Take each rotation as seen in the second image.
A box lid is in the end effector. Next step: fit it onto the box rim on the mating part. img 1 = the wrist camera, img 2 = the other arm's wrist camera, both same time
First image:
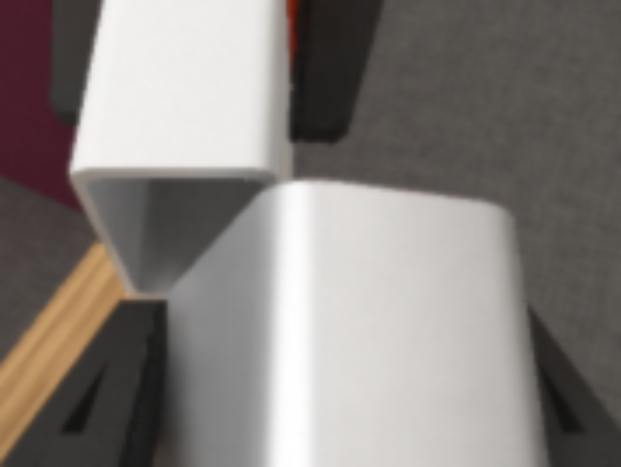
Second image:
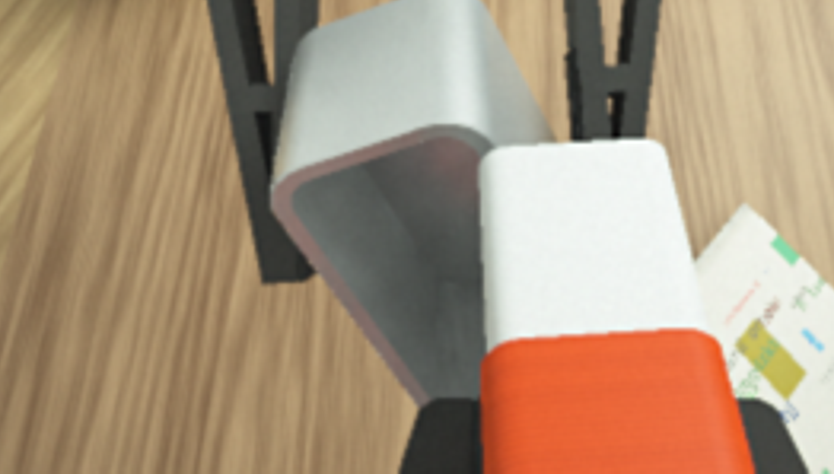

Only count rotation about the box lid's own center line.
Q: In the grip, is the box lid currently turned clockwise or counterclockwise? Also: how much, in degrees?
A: 21° counterclockwise

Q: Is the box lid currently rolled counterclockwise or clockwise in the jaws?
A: counterclockwise

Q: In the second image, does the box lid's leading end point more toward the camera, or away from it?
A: toward
